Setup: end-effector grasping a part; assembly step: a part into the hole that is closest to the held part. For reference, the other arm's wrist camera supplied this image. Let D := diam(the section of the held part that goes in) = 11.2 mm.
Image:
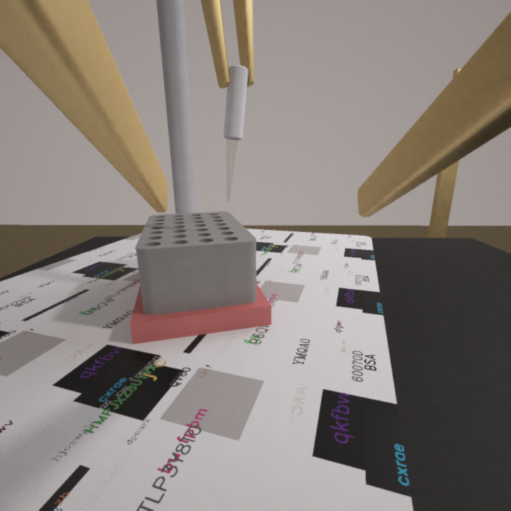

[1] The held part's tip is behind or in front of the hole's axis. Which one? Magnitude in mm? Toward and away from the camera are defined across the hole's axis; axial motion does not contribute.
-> Can't tell exactly from this view: probably between 10.0 mm in front and 6.0 mm behind. A closer look or another angle would help.

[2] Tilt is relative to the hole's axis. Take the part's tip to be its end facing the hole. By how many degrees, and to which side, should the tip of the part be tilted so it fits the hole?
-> 7° to the right

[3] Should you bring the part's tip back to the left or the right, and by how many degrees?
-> The right, 7°

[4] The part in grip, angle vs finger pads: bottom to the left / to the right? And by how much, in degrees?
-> 13° left

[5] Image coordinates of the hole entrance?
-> (226, 233)

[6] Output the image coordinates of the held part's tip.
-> (227, 201)

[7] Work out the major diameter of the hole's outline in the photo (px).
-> 14

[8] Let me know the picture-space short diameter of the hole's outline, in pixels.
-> 3

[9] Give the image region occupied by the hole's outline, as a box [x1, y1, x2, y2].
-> [219, 231, 233, 234]

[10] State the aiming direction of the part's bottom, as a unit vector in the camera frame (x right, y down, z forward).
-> [-0.10, 0.97, 0.24]

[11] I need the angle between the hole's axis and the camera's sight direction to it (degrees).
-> 77

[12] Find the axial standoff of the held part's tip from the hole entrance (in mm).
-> 26.6

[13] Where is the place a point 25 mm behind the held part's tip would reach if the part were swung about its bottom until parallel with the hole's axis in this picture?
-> (226, 170)

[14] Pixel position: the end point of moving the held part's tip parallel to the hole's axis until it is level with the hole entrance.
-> (229, 233)
